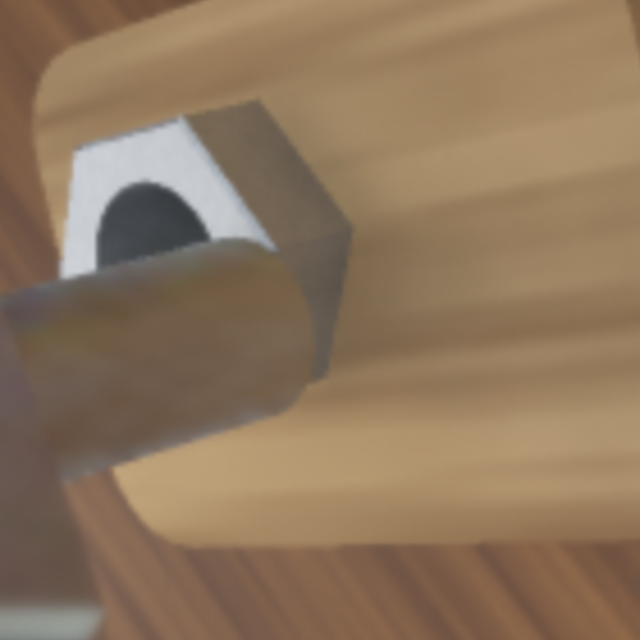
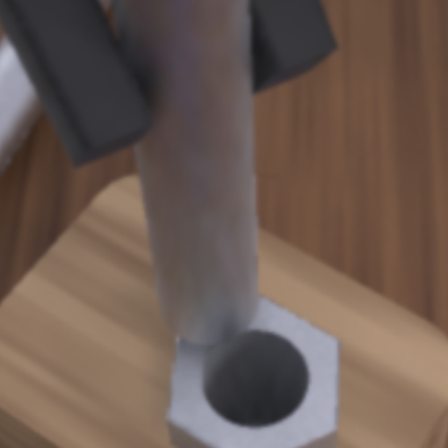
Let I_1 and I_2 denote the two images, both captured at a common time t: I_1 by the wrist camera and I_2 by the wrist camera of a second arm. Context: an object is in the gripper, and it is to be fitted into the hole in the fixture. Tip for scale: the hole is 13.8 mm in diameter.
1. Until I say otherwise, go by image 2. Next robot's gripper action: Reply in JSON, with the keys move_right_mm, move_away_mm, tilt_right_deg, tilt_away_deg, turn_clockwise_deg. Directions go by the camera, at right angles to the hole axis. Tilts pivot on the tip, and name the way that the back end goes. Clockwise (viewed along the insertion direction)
{"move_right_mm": 5.2, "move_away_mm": -10.3, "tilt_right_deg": 0, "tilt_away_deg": 0, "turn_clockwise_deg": 0}
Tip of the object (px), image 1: (245, 327)
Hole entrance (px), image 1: (156, 271)
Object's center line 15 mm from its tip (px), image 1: (80, 374)
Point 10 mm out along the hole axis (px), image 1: (53, 299)
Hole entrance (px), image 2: (255, 377)
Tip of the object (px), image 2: (209, 300)
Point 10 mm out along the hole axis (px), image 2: (253, 340)
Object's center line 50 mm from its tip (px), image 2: (185, 51)
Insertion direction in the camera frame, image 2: [0.02, 0.58, 0.81]
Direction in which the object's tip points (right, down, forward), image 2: [0.02, 0.58, 0.82]
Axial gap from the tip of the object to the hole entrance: 2 mm
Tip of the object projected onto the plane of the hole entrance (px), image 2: (210, 309)
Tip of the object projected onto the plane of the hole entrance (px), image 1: (269, 320)

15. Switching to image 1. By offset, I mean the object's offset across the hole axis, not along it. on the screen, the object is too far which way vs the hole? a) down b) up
a

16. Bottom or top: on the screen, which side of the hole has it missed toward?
bottom
